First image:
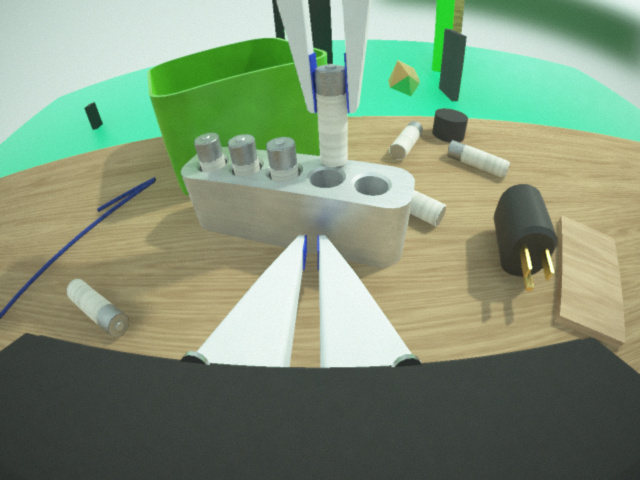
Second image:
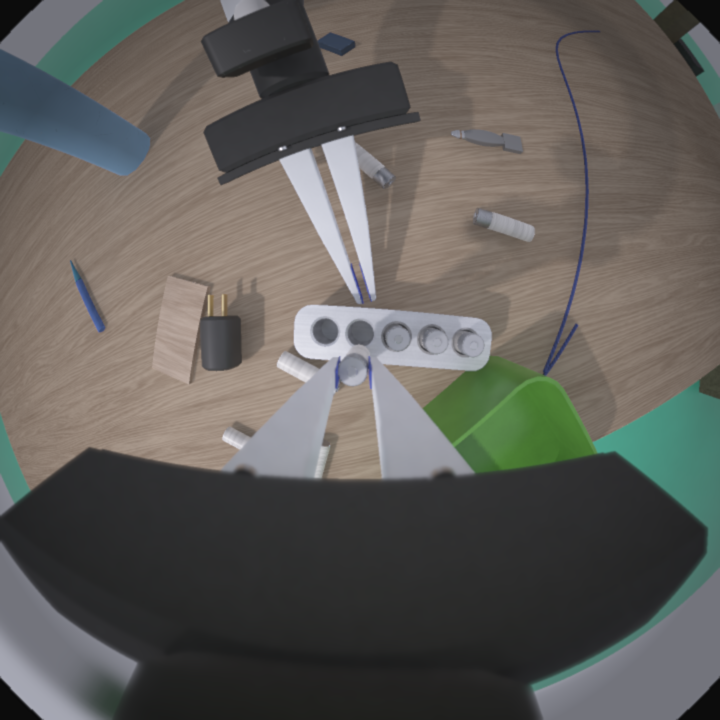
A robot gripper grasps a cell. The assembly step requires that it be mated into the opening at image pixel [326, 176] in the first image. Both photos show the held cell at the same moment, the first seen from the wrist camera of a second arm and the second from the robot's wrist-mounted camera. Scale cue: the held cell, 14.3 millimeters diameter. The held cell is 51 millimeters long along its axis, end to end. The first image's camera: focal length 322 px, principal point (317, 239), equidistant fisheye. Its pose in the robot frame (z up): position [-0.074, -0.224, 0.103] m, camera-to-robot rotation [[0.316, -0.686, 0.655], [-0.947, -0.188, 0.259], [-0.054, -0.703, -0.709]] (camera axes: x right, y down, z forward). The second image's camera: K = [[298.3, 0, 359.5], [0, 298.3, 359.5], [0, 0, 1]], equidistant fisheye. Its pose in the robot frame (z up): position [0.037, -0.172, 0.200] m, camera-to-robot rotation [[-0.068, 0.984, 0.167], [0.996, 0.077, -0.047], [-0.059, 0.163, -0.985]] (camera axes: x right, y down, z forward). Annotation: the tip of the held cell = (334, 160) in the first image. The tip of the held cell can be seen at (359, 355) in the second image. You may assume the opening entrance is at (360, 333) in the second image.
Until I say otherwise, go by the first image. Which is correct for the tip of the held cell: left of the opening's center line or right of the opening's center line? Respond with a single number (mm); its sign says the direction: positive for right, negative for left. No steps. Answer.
+4.2
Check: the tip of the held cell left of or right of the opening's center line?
Right
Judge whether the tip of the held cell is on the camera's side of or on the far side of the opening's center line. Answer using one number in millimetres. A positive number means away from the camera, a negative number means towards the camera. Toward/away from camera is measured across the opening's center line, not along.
+13.2
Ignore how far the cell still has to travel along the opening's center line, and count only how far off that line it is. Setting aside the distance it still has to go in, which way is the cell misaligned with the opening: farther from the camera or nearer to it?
Farther
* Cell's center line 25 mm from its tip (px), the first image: (332, 116)
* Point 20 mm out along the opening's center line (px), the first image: (324, 140)
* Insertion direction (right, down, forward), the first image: [0.05, 0.70, 0.71]
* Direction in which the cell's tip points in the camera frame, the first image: [0.05, 0.70, 0.71]
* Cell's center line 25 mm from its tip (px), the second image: (356, 362)
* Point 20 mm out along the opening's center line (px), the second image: (358, 336)
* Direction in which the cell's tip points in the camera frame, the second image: [0.06, -0.16, 0.98]
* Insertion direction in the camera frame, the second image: [0.06, -0.16, 0.98]
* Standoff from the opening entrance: 1.3 mm
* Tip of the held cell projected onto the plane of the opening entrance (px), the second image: (359, 355)
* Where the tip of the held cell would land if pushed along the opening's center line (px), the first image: (334, 162)
